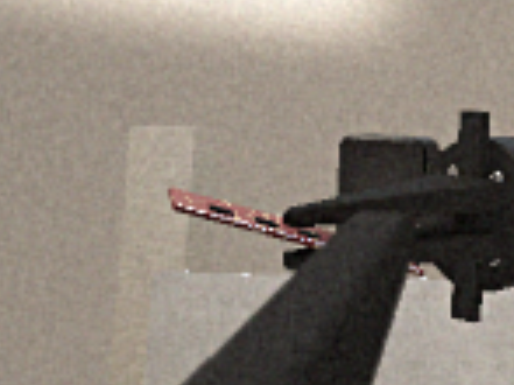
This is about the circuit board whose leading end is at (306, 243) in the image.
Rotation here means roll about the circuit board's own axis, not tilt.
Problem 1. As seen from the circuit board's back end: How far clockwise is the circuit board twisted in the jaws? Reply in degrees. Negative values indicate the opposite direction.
-17
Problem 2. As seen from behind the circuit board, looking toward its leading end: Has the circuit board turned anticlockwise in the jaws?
Yes
